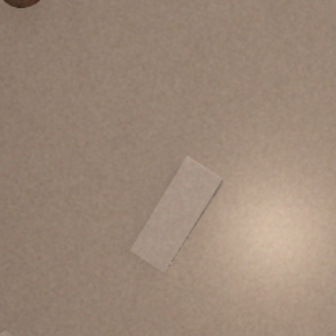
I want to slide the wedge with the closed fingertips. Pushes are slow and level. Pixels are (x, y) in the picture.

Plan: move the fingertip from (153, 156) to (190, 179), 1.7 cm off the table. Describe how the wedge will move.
It slides, and turns clockwise by about 15° (seen from above).
